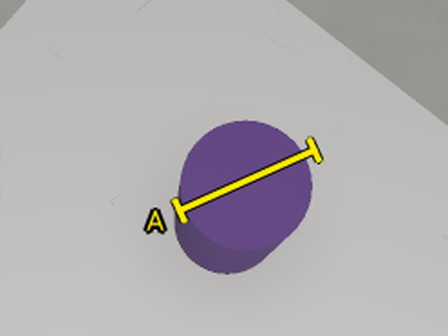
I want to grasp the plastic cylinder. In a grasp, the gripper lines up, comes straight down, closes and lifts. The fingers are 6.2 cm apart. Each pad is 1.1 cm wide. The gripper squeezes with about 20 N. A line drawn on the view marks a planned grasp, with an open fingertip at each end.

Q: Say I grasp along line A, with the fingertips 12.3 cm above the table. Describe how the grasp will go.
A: The fingers miss it, and close on air.
